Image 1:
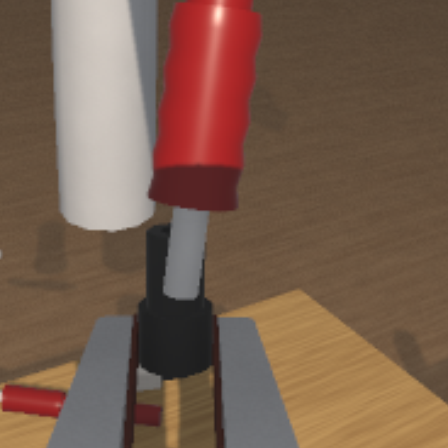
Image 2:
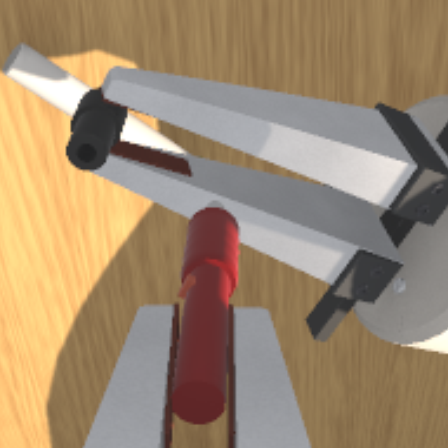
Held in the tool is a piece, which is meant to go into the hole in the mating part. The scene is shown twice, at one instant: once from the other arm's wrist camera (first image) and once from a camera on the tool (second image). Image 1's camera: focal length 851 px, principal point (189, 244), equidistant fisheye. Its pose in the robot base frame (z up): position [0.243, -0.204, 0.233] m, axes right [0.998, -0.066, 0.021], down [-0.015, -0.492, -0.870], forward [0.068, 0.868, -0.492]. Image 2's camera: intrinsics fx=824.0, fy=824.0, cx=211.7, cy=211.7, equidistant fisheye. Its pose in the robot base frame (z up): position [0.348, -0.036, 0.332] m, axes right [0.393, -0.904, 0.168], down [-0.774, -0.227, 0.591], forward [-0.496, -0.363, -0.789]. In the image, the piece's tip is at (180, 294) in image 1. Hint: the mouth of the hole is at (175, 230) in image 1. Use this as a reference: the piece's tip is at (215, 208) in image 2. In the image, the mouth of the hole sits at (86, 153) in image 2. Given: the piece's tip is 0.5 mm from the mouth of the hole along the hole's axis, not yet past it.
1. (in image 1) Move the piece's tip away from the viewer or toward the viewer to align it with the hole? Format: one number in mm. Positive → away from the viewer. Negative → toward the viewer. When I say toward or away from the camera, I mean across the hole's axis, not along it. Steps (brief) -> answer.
Image 1: tip at (180, 294), hole at (175, 230)
Image 2: tip at (215, 208), hole at (86, 153)
Let g be the gap along the axis, d the offset away from image 1's camera, and s the offset to the right in image 1
s ≈ 0.7 mm
In image 1 it looks -8.6 mm out along the axis: 0.96 g + 0.26 d = -8.6
In image 2 it looks 34.2 mm across the axis (right is positive): -1.0 d + 0.07 s = 34.2
Solving: g = 0.3 mm, d = -34.2 mm
Final answer: 34.2
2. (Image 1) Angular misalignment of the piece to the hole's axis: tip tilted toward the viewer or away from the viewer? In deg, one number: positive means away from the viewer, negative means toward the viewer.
-3
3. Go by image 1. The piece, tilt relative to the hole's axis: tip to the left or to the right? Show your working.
Tip at (180, 294)
30 mm back along its center line: (210, 69)
If it were straight, that would be at (180, 67)
The difference has a component of 29.8 px to the right
At about 7.96 px/mm, that's 29.8 / 7.96 = 3.7 mm
Its tail end leans asin(3.7 / 30) = 7° that way, so its tip points to the left
Final answer: Left
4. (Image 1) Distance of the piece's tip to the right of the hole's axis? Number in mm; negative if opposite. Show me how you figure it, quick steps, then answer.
Tip at (180, 294), hole at (175, 230)
Gap along the axis ≈ 0.5 mm
Pushed straight in, it lands at (180, 297)
Its miss has a component of 4.7 px to the right
Scale that way ≈ 6.57 px/mm
Offset = 4.7 / 6.57 = 0.7 mm
Final answer: 0.7
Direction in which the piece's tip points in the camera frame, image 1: [-0.13, 0.97, 0.22]
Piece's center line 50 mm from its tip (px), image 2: (206, 313)
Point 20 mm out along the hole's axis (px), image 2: (70, 195)
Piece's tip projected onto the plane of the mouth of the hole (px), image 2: (215, 207)
